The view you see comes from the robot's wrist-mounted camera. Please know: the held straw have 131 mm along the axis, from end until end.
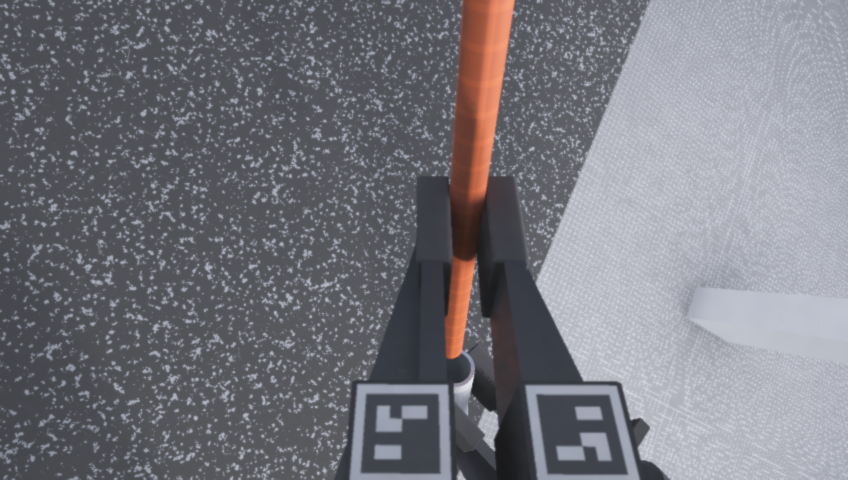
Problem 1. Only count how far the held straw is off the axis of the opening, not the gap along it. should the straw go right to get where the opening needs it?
yes

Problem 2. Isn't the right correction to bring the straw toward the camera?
Yes
